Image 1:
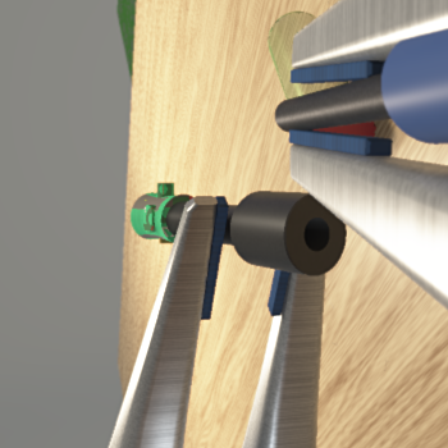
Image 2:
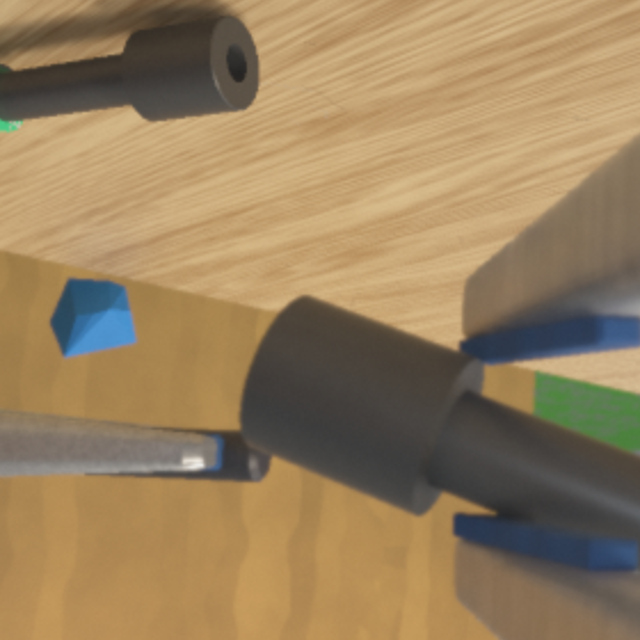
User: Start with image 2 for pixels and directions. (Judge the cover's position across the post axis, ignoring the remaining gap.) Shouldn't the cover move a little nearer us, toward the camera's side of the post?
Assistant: No
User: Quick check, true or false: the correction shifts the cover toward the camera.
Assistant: False
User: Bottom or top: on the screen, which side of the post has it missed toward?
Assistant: top
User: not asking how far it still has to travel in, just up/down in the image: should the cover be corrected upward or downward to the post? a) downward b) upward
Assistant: a
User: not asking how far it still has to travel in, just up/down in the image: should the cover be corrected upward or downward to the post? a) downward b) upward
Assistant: a
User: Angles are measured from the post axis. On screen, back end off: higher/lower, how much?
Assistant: Lower, 19.3°
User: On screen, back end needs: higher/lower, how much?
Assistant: Higher, 19.3°
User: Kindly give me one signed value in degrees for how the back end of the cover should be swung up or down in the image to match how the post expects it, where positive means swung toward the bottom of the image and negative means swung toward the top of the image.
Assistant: -19.3°
